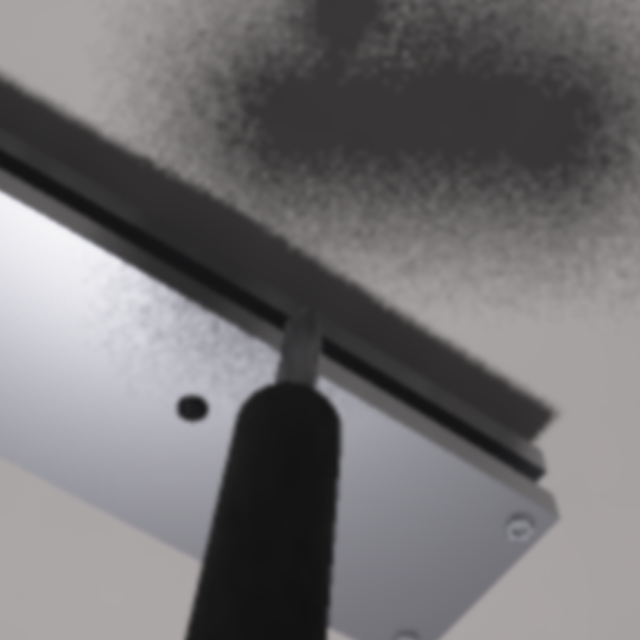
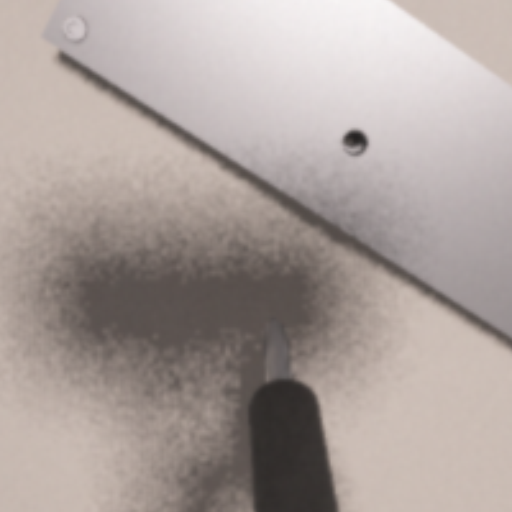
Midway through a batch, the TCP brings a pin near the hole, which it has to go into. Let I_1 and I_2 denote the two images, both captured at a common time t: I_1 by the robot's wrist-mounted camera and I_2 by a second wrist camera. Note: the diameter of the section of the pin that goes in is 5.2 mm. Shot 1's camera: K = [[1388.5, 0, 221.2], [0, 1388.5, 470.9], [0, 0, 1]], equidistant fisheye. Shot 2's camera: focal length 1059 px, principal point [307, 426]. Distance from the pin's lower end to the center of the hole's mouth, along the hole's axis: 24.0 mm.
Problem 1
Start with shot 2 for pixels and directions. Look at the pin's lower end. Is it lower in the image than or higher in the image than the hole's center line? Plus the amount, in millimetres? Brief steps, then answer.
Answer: Tip at [273, 318], hole at [355, 142]
Gap along the axis ≈ 24.0 mm
Pushed straight in, it lands at [276, 290]
Its miss has a component of 147.7 px down in the image
Scale that way ≈ 4.49 px/mm
Offset = 147.7 / 4.49 = 32.9 mm
=> Lower, 32.9 mm
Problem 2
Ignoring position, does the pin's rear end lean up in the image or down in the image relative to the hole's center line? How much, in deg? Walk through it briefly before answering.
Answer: Tip at [273, 318]
50 mm back along its center line: [287, 439]
If it were straight, that would be at [263, 401]
The difference has a component of 39.4 px down in the image
At about 5.64 px/mm, that's 39.4 / 5.64 = 7.0 mm
Its rear end leans asin(7.0 / 50) = 8° that way, so its tip points up in the image
=> Down, 8°
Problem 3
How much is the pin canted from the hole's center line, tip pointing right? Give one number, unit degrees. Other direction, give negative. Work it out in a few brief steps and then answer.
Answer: Tip at [273, 318]
50 mm back along its center line: [287, 439]
If it were straight, that would be at [263, 401]
The difference has a component of 23.2 px right
At about 6.05 px/mm, that's 23.2 / 6.05 = 3.8 mm
Its rear end leans asin(3.8 / 50) = 4° that way, so its tip points left
=> -4
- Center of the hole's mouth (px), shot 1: [192, 408]
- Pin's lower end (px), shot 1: [306, 309]
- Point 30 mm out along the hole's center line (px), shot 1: [182, 516]
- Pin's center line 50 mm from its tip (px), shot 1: [282, 471]
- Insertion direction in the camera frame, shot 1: [0.03, -0.58, 0.81]
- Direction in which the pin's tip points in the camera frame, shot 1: [0.11, -0.46, 0.88]
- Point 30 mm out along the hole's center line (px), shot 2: [361, 160]
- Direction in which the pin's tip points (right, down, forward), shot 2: [-0.08, -0.49, 0.87]
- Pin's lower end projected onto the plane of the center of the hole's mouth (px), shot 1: [303, 236]
